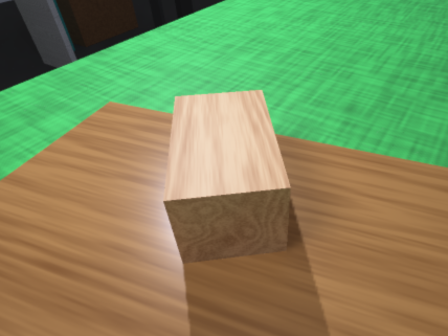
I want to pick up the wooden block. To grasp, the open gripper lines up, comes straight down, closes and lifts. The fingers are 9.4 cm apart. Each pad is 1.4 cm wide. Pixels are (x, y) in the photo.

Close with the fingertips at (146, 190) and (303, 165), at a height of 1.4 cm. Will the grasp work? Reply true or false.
true
